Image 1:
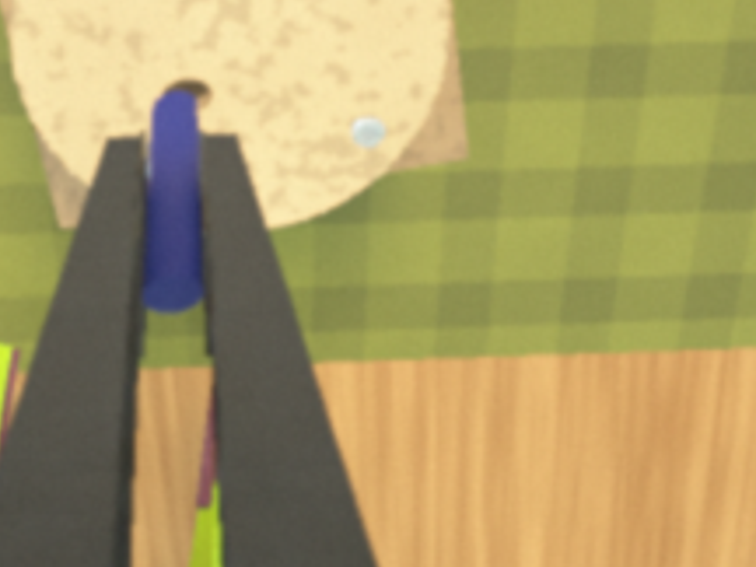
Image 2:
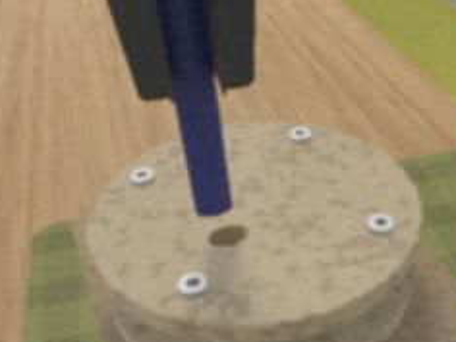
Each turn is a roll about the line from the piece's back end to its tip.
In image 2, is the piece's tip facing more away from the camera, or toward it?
away
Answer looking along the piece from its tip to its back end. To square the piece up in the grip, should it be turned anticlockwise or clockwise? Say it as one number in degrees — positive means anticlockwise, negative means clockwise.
10.2
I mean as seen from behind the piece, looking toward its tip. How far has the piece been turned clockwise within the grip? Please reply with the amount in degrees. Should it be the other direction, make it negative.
-10.2
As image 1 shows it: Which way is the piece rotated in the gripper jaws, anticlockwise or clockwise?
anticlockwise
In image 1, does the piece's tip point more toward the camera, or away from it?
away
